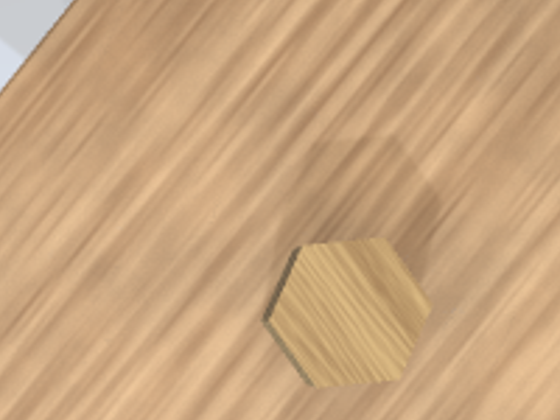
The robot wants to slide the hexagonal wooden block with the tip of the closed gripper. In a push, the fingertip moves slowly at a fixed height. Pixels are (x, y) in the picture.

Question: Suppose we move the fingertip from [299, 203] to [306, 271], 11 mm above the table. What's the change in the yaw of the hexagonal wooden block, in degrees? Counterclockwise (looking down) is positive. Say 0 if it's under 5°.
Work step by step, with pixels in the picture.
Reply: In the picture, it goes mostly down.
The center of mass is at [344, 312].
The push's line passes left of the center of mass.
Pushing down, left of the center of mass, turns it counterclockwise.
Answer: 14
